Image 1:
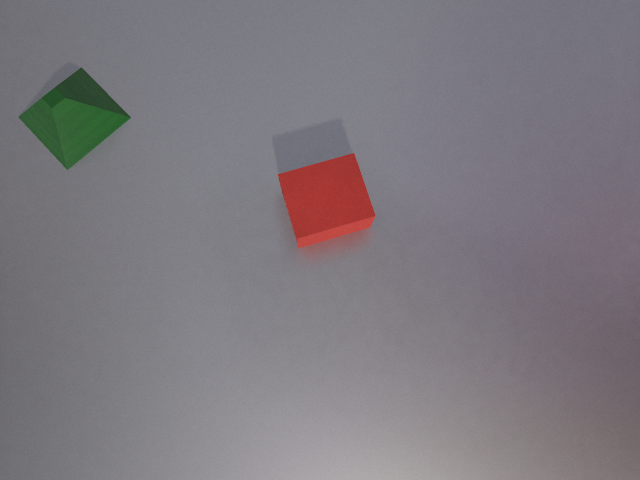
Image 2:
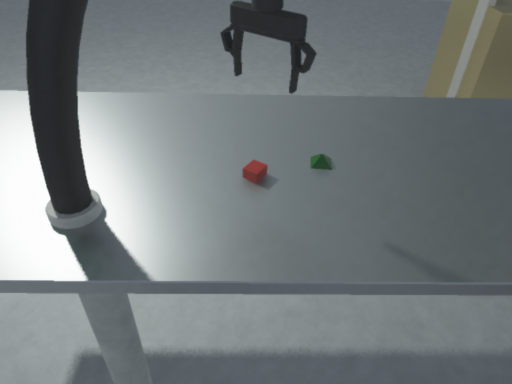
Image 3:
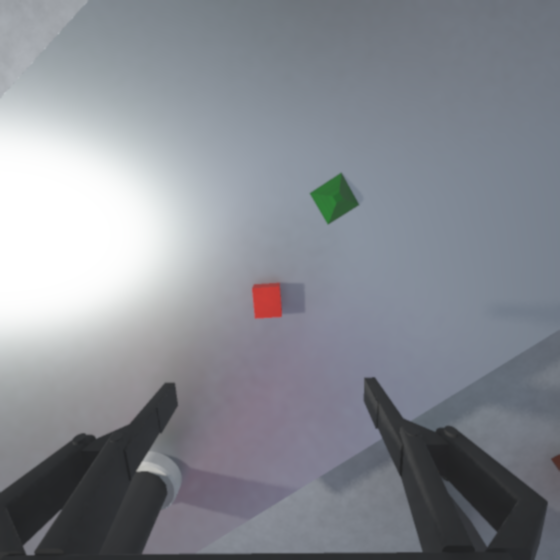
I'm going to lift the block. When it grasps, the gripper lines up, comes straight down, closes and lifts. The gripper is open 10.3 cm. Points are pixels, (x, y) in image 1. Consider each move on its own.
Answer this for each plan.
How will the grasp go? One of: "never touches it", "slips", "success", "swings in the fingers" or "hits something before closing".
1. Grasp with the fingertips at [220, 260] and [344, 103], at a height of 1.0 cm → slips
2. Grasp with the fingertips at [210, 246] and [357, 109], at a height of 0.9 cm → slips
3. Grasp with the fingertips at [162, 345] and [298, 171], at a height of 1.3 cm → hits something before closing
